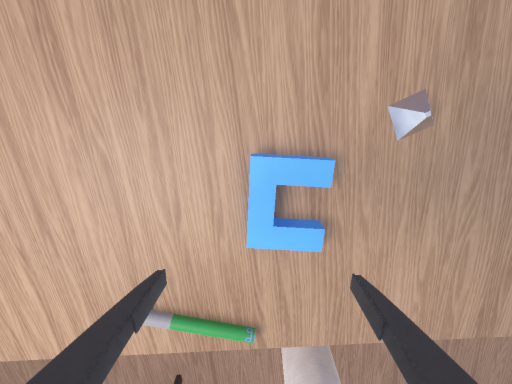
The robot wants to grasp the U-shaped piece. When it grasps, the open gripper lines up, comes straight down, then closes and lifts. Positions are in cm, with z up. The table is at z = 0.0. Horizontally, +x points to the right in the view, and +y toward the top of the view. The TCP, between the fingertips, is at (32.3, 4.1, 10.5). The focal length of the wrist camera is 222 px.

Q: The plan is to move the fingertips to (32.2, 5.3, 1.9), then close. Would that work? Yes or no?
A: Yes
